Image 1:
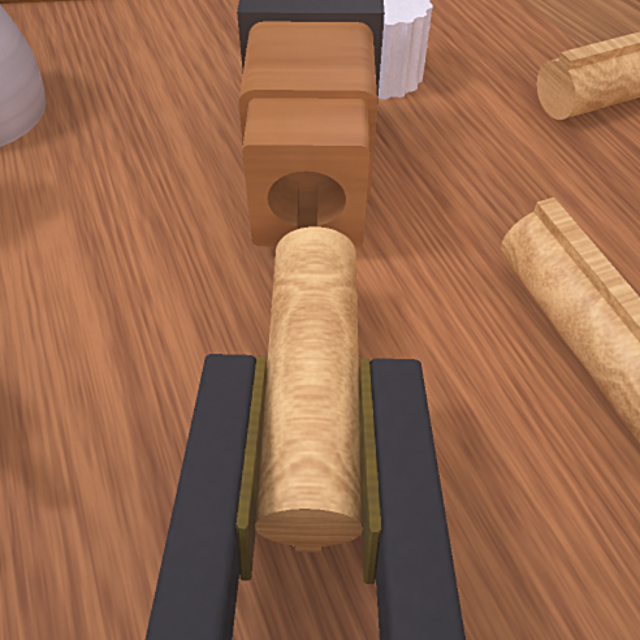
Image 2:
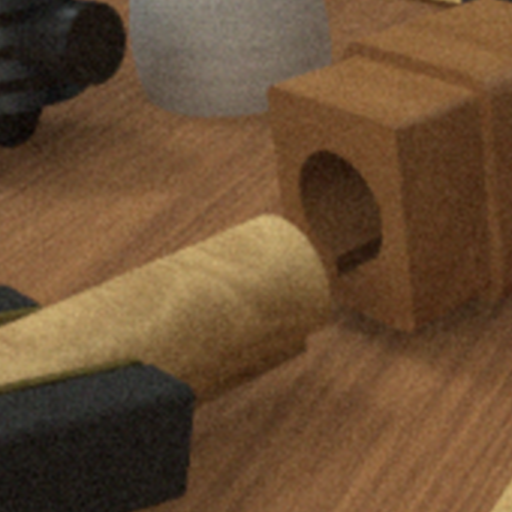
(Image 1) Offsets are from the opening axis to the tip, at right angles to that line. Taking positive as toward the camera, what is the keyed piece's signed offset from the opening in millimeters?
-4.1 mm
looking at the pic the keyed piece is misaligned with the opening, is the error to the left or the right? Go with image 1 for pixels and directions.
to the right
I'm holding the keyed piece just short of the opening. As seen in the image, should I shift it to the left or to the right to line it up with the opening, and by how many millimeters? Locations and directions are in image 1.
To the left, 2.1 mm
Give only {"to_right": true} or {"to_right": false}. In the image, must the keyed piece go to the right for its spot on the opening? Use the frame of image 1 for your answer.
{"to_right": false}
